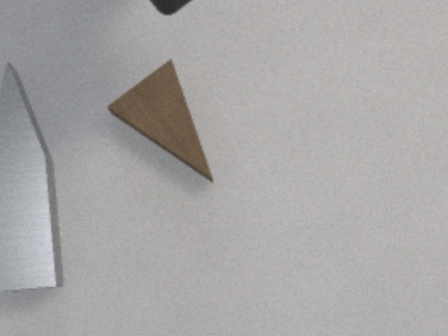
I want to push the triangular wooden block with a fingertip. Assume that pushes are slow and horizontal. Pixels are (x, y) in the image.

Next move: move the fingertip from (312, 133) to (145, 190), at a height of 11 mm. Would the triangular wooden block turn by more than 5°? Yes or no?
Yes
